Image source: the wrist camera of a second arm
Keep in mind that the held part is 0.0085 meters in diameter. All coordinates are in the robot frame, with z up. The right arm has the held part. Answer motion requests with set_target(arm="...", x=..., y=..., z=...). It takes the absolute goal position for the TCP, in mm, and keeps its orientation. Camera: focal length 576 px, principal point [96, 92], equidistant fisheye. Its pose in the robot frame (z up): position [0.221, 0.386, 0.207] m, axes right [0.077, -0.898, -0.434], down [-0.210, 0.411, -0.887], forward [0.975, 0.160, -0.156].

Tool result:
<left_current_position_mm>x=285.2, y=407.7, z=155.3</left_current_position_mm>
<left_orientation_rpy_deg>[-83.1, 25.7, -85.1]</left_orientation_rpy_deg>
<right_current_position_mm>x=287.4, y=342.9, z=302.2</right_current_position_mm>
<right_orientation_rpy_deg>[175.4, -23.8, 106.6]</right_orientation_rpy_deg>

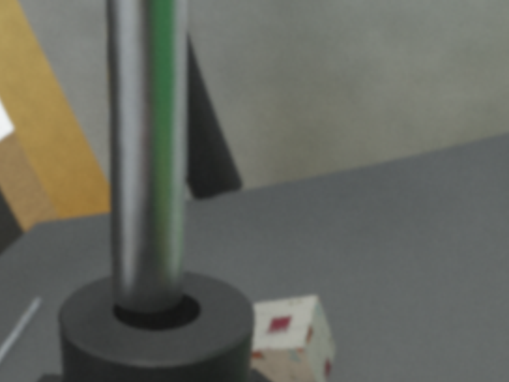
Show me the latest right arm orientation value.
[175.4, -23.8, 106.6]
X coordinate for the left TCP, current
285.2
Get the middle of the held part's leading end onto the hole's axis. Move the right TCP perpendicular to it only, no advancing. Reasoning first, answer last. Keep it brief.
Now at x=287.4, y=342.9, z=302.2
Move by x=-3.1, y=-1.1, z=-0.2
x: 287.4 - 3.1 = 284.3
y: 342.9 - 1.1 = 341.8
z: 302.2 - 0.2 = 302.0
Answer: set_target(arm="right", x=284.3, y=341.8, z=302.0)
